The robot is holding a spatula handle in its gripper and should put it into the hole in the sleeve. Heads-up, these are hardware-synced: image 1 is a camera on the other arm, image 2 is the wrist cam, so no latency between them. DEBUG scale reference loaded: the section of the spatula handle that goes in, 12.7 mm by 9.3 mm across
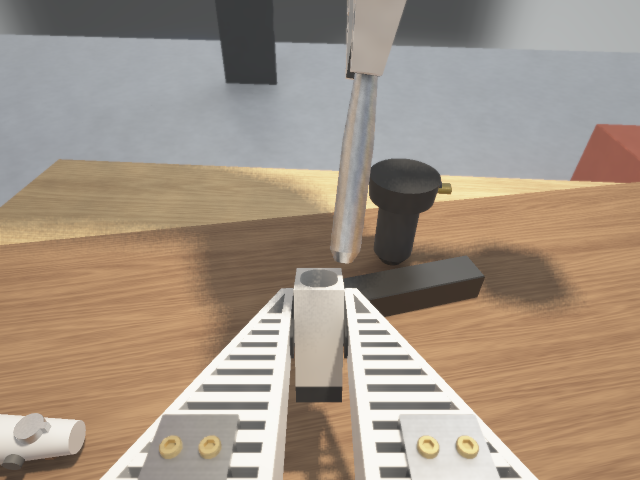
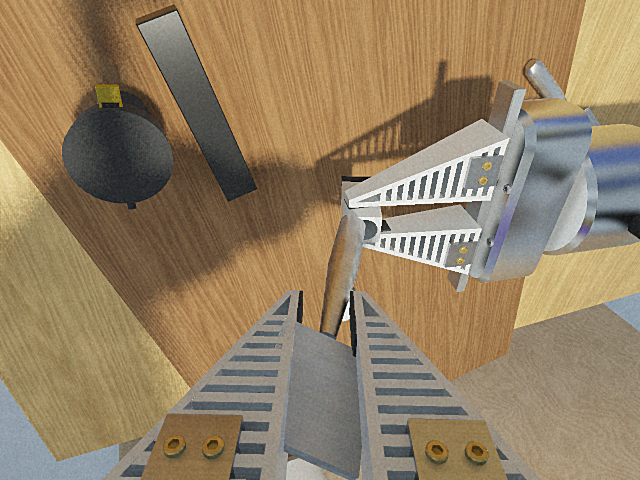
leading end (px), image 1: [343, 261]
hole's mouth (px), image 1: [319, 278]
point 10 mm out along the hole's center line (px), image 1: [319, 249]
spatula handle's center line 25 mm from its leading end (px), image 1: [352, 188]
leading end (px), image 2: [353, 220]
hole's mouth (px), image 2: [361, 230]
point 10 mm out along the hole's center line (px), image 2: [363, 241]
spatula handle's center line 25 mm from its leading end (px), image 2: [347, 247]
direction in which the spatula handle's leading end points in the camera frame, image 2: [0.18, -0.52, 0.84]
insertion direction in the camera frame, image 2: [0.02, -0.62, 0.79]
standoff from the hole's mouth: 4.3 mm
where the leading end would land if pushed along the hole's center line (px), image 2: [353, 215]
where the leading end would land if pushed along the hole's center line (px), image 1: [343, 272]
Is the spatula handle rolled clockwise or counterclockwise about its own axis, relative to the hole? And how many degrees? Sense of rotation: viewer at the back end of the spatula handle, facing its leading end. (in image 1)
24° clockwise
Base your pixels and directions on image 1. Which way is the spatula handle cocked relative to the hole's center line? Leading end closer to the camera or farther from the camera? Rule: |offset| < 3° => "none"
closer
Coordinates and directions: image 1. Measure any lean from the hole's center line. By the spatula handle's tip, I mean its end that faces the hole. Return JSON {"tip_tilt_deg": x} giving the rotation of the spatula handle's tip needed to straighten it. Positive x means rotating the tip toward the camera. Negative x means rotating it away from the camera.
{"tip_tilt_deg": -9}
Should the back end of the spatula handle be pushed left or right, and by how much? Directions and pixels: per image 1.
Left, 6°
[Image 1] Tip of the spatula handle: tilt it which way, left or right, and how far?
6° to the right
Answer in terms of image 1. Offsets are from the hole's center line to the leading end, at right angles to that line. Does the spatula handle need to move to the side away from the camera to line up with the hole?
No
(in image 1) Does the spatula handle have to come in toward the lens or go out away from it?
in
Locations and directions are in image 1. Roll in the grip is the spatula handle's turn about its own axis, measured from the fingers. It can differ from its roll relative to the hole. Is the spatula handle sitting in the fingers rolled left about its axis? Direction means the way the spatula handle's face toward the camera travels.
yes
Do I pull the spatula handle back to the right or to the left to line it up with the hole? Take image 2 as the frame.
right
